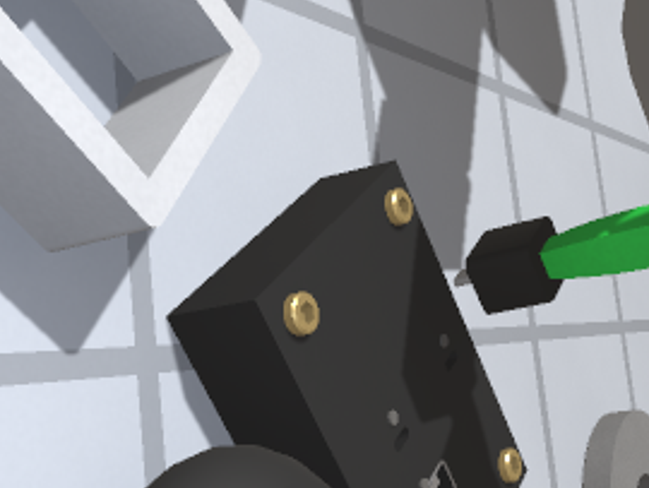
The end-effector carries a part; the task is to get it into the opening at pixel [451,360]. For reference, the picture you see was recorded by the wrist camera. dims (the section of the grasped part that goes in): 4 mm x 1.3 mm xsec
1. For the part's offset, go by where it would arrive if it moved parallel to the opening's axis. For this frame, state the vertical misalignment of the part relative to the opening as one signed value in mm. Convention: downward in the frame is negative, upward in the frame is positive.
+12.2 mm

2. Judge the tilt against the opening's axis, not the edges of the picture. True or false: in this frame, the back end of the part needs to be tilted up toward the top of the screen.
False

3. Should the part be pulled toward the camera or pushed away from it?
pushed

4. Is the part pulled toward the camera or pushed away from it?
pulled

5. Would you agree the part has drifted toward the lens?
Yes
